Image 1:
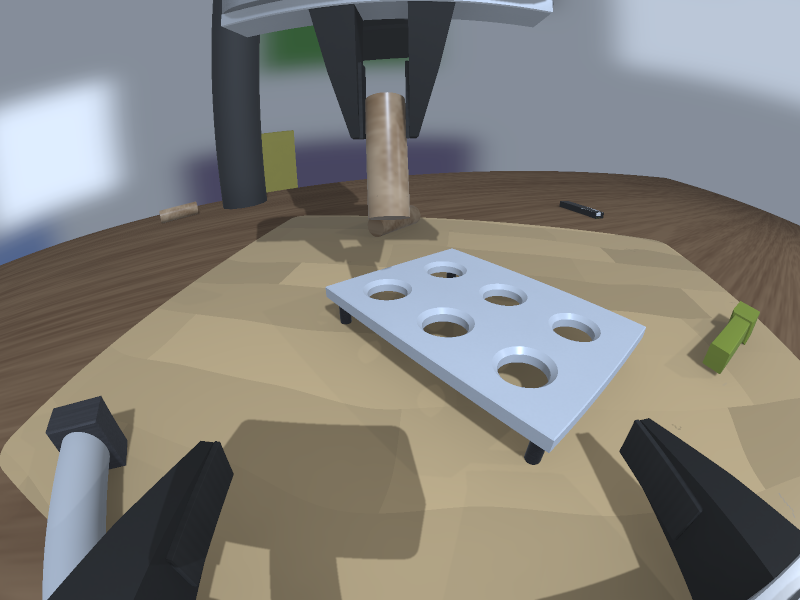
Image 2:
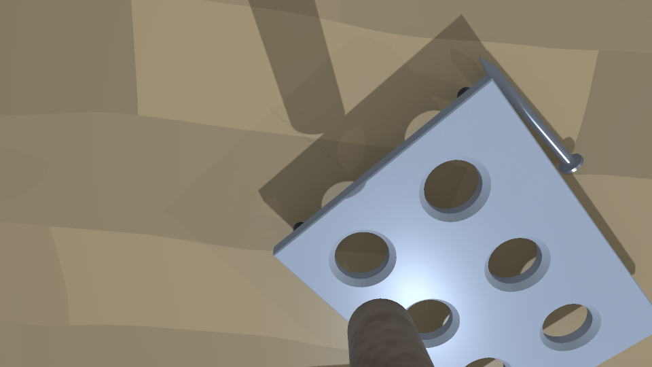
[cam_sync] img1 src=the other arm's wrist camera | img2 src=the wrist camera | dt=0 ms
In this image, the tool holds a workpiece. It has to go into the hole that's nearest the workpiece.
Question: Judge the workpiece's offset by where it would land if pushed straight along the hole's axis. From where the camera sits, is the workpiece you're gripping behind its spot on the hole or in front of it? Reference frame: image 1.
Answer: In front
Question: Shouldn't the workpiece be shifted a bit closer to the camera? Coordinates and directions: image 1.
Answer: No
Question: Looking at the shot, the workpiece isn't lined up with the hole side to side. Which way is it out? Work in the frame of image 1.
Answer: Right
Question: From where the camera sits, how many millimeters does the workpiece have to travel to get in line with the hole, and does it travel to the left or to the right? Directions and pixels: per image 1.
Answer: 1 mm, to the left
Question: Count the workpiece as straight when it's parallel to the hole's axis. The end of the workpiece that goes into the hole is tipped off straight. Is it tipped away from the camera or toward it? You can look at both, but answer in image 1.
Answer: toward
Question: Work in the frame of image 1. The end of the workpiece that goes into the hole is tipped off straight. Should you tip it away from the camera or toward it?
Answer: away
